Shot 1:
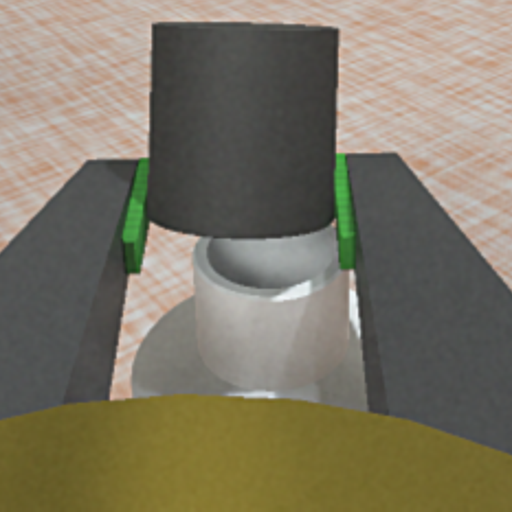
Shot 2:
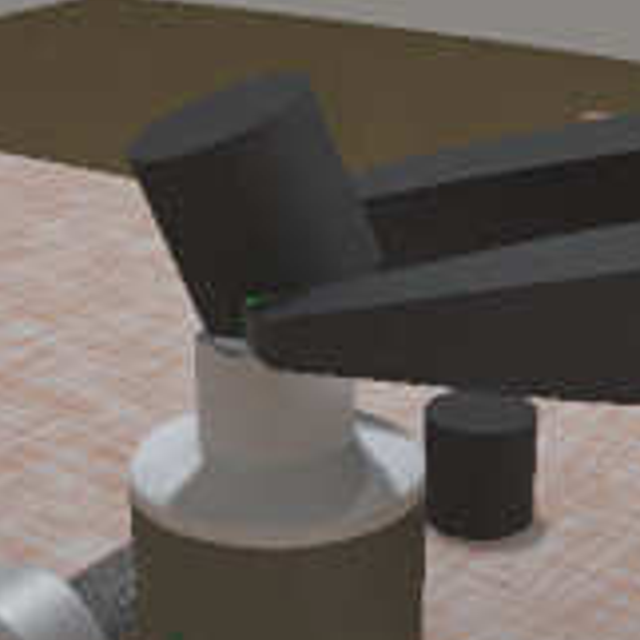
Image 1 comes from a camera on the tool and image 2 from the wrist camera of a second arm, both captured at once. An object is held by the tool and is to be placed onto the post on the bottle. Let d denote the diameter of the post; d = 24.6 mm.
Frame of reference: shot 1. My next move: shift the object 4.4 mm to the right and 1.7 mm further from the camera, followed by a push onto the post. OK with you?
No. Tilt the object's tail end 4° to the left and 20° nearer to the camera, pivoting on its leading end. Then make that move, and push it straight on.
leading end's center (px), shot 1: [240, 216]
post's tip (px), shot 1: [270, 249]
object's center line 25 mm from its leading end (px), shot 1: [245, 54]
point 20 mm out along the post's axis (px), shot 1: [267, 136]
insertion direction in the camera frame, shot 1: [0.02, 0.94, 0.35]
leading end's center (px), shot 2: [292, 291]
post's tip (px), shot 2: [274, 328]
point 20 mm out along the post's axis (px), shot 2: [271, 202]
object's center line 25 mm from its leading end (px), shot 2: [228, 142]
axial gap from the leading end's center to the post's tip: 7.2 mm
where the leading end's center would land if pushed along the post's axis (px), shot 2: [293, 337]
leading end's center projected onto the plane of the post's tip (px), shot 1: [242, 256]
